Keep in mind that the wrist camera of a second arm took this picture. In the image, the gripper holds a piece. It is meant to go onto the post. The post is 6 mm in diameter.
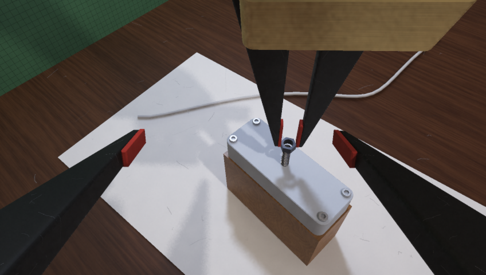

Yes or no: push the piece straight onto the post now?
Yes. It's lined up and straight, so push it straight on.
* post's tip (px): [287, 147]
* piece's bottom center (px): [287, 147]
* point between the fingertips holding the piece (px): [288, 143]
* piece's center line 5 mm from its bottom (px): [288, 143]
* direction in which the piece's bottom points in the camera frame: [0.03, 0.60, 0.80]
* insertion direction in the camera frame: [0.03, 0.60, 0.80]
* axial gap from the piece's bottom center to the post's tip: 0.2 mm
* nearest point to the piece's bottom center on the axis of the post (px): [287, 147]
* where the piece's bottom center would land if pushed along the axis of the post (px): [287, 147]
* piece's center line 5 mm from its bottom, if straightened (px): [288, 143]
